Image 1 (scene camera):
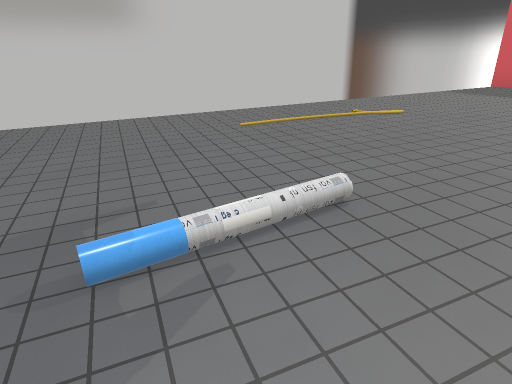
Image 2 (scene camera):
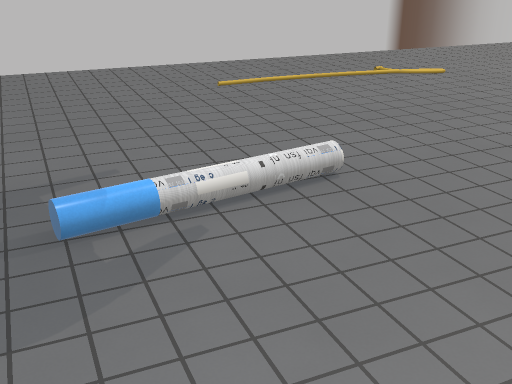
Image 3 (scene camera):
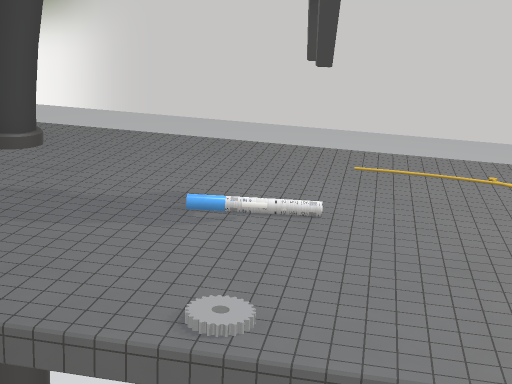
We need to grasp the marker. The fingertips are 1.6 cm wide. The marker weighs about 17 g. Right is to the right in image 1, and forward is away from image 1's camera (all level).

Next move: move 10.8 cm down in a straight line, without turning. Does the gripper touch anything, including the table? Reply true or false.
false
